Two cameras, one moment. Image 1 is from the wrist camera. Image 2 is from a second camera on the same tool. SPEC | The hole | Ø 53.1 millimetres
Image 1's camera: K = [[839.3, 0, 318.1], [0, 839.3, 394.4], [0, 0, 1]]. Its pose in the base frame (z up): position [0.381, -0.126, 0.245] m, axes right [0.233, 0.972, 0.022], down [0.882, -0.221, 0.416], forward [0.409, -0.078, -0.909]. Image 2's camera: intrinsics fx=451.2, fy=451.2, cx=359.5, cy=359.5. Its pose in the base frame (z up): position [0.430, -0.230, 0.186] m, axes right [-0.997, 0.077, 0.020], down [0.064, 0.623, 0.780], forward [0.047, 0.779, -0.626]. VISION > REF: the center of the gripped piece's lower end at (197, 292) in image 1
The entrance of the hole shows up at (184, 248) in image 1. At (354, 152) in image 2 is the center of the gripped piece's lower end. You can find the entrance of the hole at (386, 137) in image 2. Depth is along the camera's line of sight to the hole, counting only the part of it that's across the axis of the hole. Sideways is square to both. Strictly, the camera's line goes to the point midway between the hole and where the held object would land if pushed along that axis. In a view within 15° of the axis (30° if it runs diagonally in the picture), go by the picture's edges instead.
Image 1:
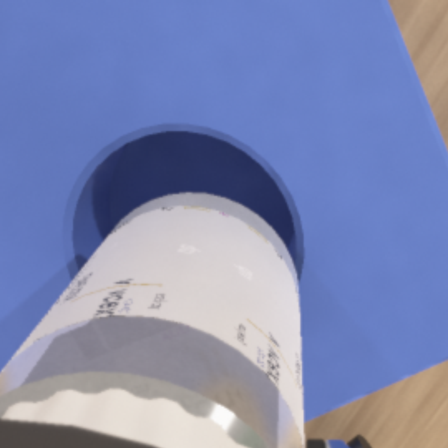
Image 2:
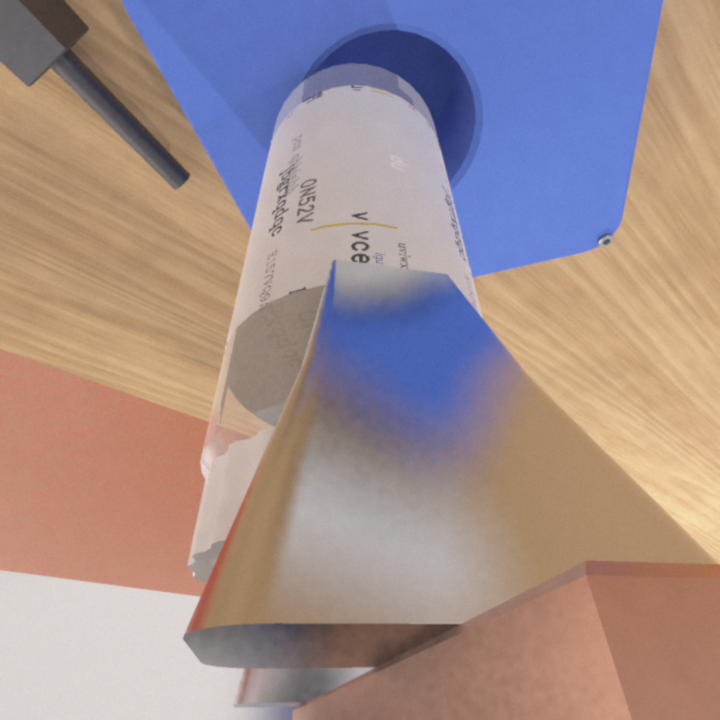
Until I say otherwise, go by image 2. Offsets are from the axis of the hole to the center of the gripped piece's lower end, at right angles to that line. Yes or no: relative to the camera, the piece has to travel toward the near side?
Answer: Yes

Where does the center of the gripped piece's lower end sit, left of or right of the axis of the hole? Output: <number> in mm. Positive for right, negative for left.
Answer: -10
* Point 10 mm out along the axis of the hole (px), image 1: (178, 260)
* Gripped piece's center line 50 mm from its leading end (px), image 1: (170, 378)
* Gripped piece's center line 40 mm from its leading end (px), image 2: (355, 235)
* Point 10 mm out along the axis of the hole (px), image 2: (388, 154)
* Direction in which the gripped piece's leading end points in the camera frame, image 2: [-0.01, -0.79, 0.62]
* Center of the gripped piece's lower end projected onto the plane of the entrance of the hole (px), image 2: (354, 143)
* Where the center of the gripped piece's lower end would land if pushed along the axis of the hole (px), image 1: (200, 286)

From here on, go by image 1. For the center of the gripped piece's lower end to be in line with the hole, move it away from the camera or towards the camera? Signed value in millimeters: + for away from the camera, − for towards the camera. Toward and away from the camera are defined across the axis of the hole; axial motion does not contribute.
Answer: -7
